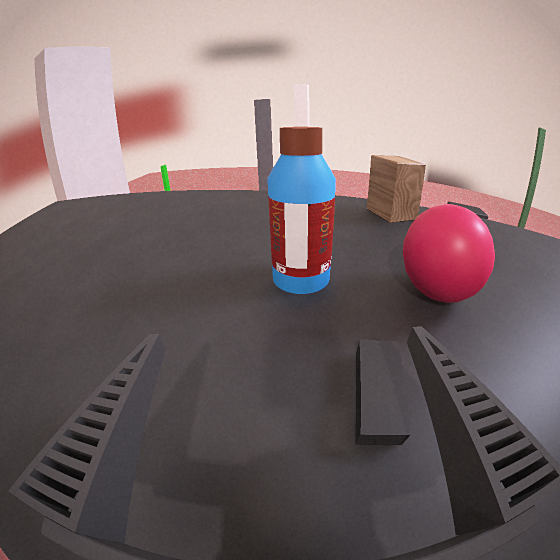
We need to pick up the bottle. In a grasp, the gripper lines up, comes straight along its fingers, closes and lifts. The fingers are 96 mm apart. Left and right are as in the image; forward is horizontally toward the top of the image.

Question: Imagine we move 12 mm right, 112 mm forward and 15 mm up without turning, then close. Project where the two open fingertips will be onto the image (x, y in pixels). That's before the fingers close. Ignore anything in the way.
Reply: [231, 204] and [367, 202]

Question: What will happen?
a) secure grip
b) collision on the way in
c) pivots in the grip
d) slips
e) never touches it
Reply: a

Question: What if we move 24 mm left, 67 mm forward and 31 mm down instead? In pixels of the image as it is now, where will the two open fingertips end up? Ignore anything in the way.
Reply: [176, 298] and [323, 294]

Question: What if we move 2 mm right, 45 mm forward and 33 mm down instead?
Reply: [207, 324] and [371, 319]

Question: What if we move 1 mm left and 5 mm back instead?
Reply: [157, 350] and [411, 344]

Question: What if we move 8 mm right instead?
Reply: [180, 342] and [426, 333]
